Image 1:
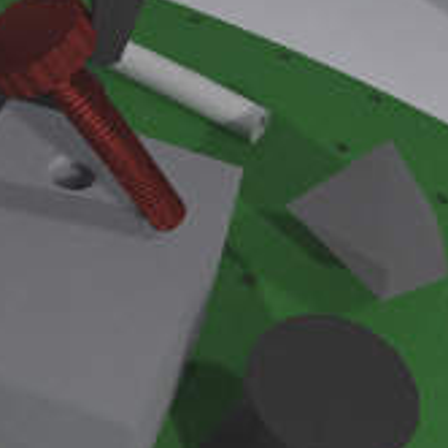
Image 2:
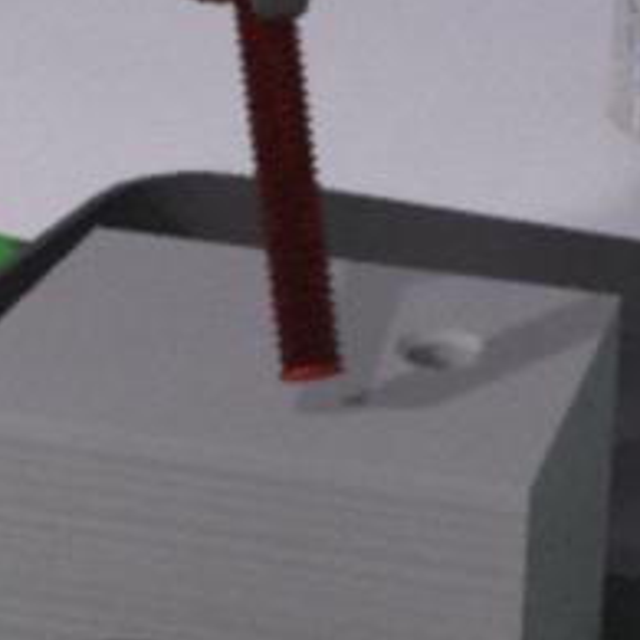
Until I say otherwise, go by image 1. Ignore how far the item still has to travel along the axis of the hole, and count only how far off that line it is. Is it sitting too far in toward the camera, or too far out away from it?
Too far in toward the camera
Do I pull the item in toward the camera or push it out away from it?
Push it out away from the camera, 15.5 mm.
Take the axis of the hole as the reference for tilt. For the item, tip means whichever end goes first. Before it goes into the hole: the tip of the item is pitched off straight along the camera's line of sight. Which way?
Away from the lens
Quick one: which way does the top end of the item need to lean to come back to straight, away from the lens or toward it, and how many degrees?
Away from the lens, 11°
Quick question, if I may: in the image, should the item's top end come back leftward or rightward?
It should come back 31° rightward.
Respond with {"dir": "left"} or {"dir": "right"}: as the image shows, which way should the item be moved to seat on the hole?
{"dir": "left"}
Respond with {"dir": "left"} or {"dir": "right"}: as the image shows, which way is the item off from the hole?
{"dir": "right"}
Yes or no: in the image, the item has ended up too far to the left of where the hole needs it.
No
